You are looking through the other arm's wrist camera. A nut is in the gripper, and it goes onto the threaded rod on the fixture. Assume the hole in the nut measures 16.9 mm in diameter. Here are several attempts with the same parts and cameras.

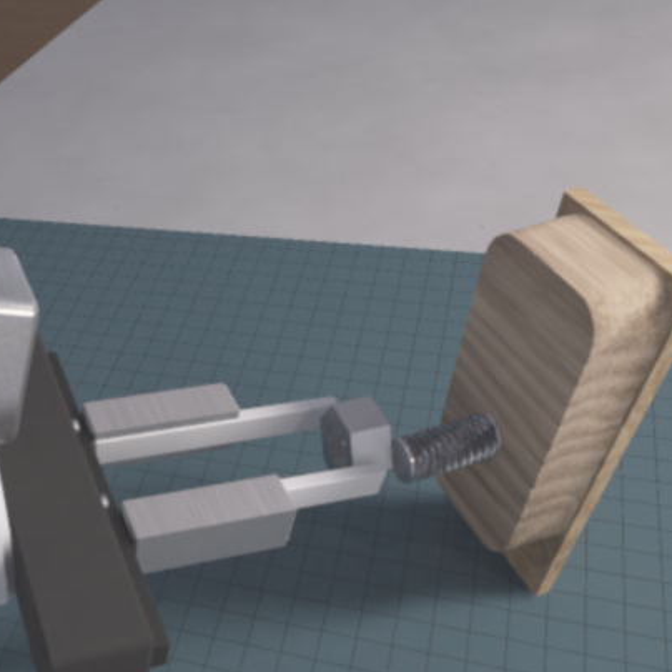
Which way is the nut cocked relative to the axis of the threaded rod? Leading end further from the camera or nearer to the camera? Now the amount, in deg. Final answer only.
0.3° nearer
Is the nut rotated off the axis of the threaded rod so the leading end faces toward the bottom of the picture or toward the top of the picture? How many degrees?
3.3° down

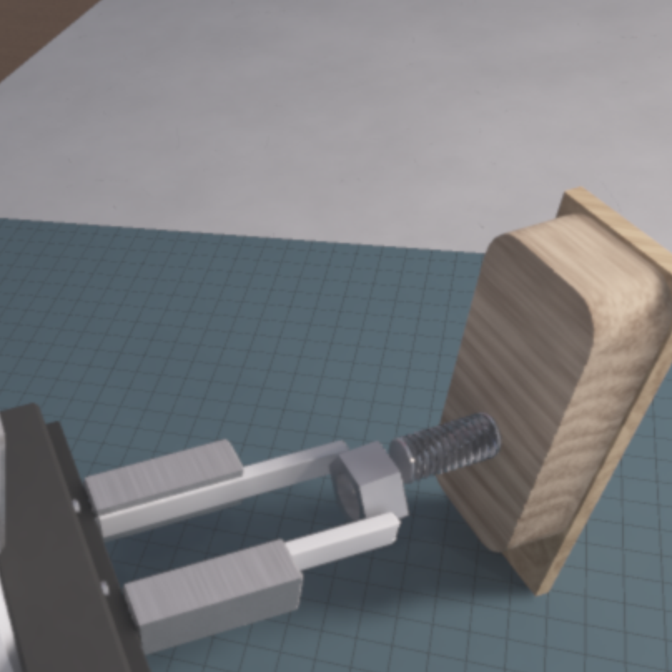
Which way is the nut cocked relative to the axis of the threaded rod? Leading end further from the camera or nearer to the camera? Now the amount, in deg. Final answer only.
3.7° nearer
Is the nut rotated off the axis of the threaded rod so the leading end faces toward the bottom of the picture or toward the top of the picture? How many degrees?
2.7° up

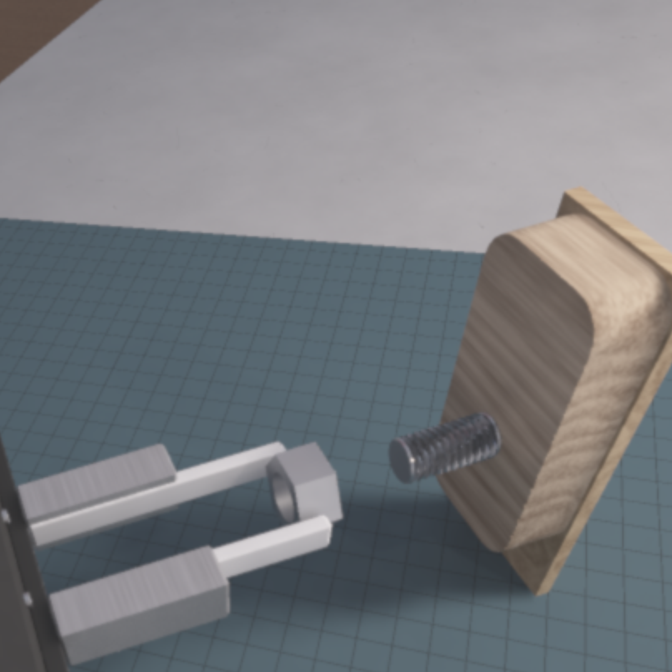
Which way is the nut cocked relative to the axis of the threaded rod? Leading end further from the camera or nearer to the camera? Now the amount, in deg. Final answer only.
0.0°
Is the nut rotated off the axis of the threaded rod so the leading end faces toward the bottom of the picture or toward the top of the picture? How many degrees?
0.0°

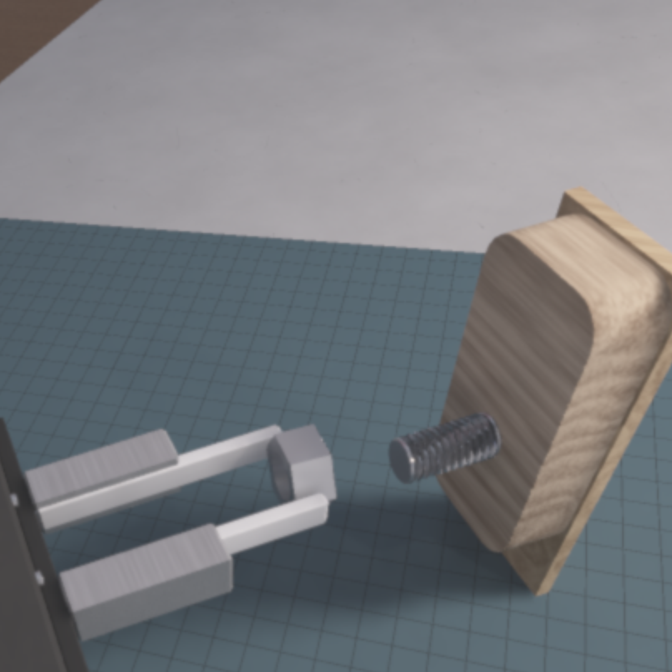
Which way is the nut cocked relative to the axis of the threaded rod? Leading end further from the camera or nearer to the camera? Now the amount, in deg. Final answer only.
1.8° nearer
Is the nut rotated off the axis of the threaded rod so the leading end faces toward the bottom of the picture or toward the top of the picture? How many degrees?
2.3° down

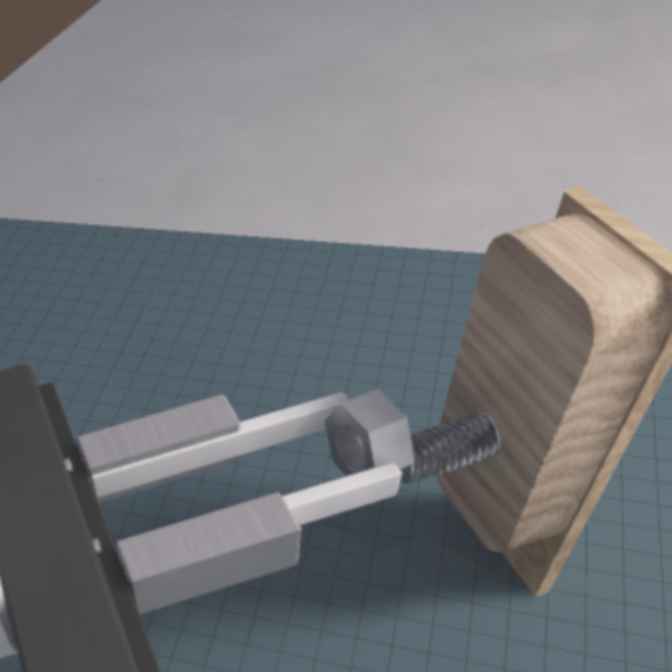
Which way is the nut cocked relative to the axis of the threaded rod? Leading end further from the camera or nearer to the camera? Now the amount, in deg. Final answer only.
5.2° further
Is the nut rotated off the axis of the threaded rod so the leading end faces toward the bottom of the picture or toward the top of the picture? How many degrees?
5.4° up

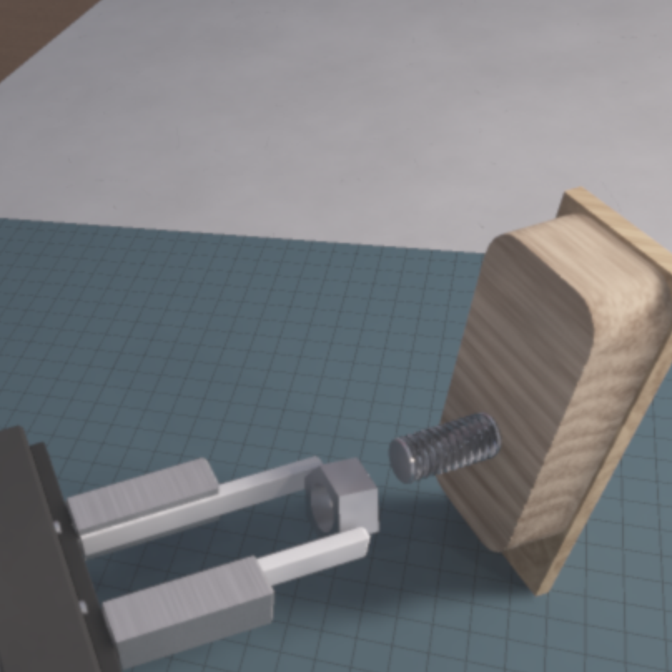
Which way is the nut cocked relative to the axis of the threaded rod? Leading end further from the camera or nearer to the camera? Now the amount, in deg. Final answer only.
4.7° further
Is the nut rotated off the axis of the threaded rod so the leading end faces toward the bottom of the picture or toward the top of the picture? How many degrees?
4.5° down

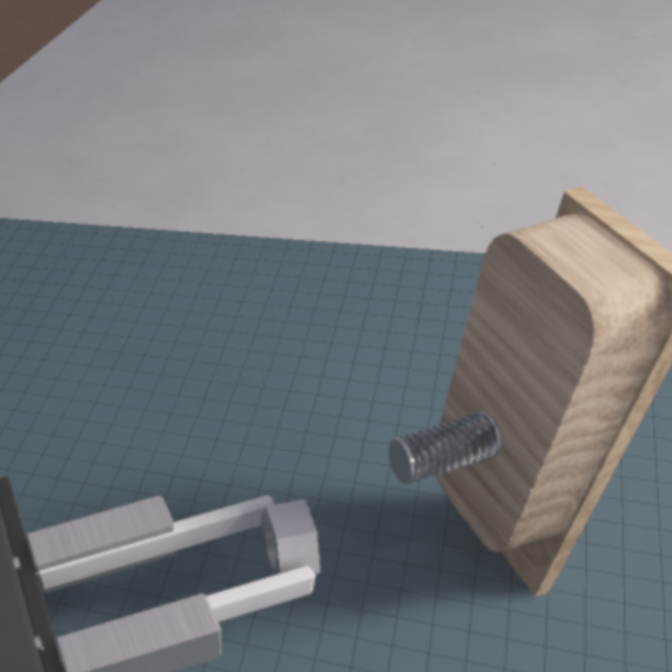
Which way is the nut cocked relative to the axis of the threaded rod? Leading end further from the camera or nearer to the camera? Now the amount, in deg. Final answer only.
5.1° nearer
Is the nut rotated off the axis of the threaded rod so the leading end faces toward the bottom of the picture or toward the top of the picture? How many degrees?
7.0° down

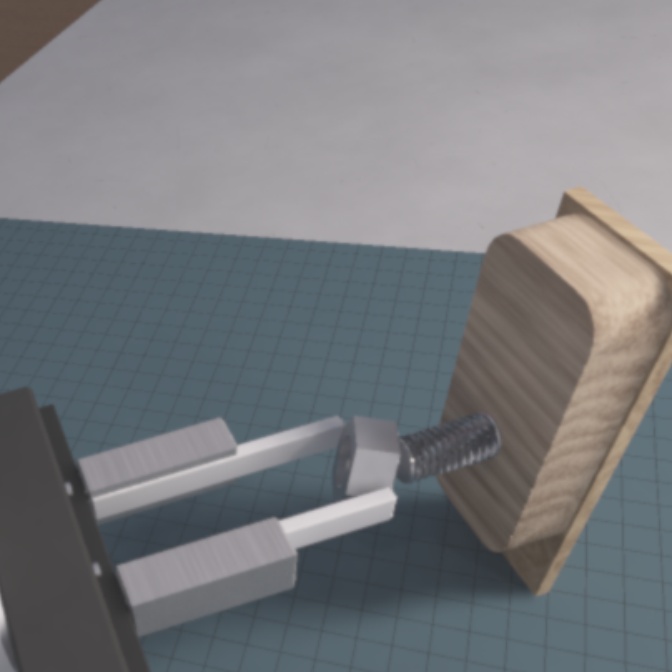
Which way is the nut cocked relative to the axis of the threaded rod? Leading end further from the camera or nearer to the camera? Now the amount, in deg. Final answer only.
6.1° nearer
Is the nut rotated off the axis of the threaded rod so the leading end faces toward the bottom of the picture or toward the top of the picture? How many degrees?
24.9° down
